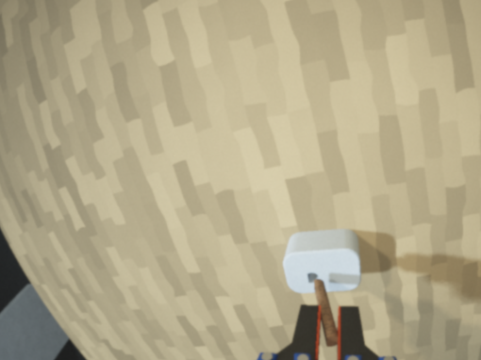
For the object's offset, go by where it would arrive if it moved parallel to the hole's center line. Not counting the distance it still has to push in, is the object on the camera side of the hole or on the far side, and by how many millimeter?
On the camera side, 2.0 mm.
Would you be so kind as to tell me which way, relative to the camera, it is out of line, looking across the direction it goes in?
Toward the camera
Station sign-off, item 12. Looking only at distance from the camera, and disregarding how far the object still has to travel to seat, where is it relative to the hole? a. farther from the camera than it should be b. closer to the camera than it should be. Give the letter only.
b
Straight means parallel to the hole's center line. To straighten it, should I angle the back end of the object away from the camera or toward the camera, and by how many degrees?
Away from the camera, 2.0 degrees
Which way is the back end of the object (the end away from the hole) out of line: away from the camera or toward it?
Toward it
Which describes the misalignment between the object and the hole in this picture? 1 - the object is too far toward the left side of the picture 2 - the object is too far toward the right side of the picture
2
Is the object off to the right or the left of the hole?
It's off to the right.
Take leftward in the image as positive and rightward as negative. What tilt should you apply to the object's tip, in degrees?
-11.4°
